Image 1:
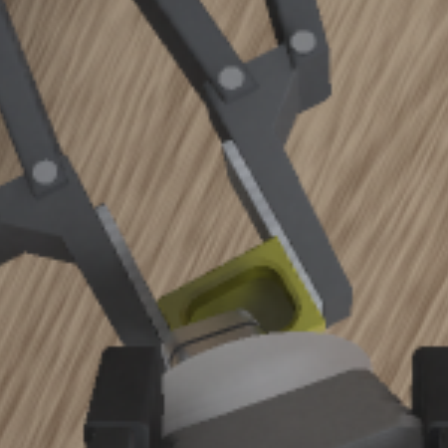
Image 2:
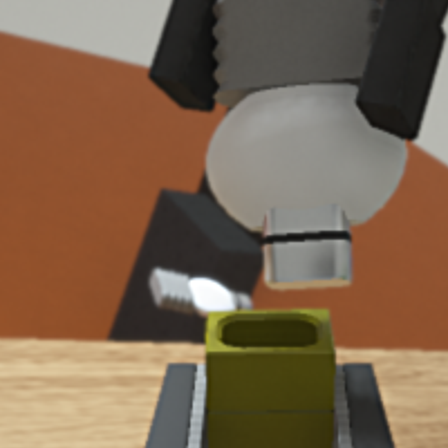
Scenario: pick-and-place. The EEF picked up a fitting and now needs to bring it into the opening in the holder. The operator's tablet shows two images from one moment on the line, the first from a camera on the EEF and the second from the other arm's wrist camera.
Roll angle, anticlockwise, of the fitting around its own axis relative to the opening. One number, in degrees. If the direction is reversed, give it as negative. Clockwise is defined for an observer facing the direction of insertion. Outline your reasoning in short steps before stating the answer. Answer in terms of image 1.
Across its tip, its midline runs from (166, 361) to (254, 331)
Matched to the opening, that would run from (169, 368) to (251, 323)
So it's rolled about 11° clockwise
Answer: -11

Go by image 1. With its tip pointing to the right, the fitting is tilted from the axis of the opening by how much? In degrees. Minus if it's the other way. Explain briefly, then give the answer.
Tip at (210, 346)
30 mm back along its center line: (259, 414)
If it were straight, that would be at (199, 312)
The difference has a component of 57.3 px to the right
At about 7.01 px/mm, that's 57.3 / 7.01 = 8.2 mm
Its rear end leans asin(8.2 / 30) = 16° that way, so its tip points to the left
Answer: -16

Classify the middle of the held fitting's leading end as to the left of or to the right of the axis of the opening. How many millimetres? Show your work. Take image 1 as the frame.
Tip at (210, 346), opening at (240, 310)
Gap along the axis ≈ 7.2 mm
Pushed straight in, it lands at (212, 353)
Its miss has a component of 28.0 px to the left
Scale that way ≈ 5.95 px/mm
Offset = 28.0 / 5.95 = 4.7 mm
Answer: Left, 4.7 mm

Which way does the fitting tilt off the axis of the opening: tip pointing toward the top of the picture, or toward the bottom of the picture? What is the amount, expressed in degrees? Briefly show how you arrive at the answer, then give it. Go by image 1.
Tip at (210, 346)
30 mm back along its center line: (259, 414)
If it were straight, that would be at (199, 312)
The difference has a component of 98.0 px toward the bottom of the picture
At about 6.91 px/mm, that's 98.0 / 6.91 = 14.2 mm
Its rear end leans asin(14.2 / 30) = 28° that way, so its tip points toward the top of the picture
Answer: Up, 28°

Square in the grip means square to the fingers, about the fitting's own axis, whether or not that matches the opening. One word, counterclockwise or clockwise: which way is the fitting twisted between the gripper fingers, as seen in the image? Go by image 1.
counterclockwise

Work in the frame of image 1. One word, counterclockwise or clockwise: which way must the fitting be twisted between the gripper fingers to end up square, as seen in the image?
clockwise

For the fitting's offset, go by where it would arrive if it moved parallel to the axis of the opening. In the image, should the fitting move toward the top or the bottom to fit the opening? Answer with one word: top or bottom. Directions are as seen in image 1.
top

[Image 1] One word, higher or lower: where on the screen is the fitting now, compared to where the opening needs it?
lower
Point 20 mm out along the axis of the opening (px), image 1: (236, 287)
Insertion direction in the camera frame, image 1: [0.08, 0.29, 0.95]
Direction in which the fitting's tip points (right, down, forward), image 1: [-0.20, -0.20, 0.96]
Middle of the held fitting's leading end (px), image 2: (309, 284)
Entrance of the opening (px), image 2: (269, 329)
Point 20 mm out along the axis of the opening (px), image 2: (269, 228)
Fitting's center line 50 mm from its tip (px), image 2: (299, 27)
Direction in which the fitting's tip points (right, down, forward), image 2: [0.03, 0.99, -0.12]
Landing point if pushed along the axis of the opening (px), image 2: (308, 319)

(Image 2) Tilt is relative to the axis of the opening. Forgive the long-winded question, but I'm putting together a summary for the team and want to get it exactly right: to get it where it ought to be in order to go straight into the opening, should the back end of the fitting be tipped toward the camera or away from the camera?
Toward

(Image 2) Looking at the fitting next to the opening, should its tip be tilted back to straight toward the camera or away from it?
Its tip should be tilted back away from the camera.

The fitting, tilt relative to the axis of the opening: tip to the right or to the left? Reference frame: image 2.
Right

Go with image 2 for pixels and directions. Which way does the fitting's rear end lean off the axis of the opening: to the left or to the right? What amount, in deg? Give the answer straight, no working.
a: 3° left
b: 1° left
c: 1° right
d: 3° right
a
